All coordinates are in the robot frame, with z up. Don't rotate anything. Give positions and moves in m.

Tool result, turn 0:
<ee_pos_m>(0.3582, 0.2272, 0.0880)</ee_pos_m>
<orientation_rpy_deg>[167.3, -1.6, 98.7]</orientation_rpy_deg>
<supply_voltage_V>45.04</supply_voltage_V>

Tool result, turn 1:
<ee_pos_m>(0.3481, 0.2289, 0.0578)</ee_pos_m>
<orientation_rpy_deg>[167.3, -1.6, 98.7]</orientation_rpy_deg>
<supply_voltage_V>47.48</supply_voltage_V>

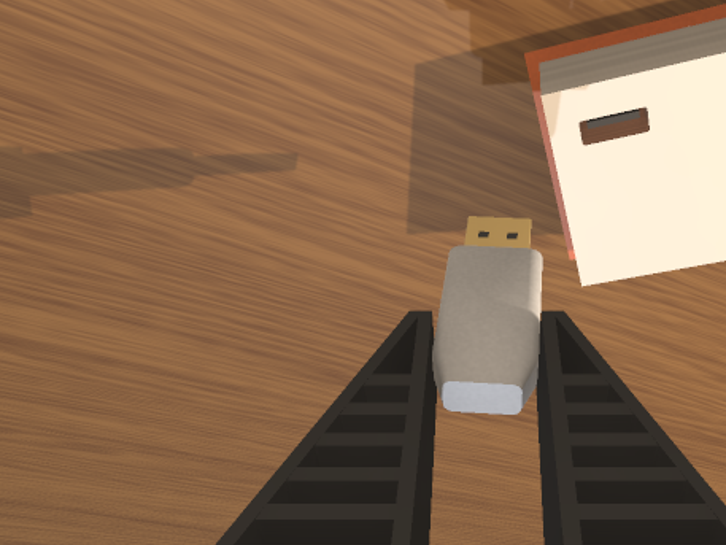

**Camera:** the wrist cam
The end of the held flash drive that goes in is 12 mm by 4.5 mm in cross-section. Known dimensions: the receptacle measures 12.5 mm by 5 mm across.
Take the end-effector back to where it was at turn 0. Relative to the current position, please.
(0.0101, -0.0017, 0.0302)
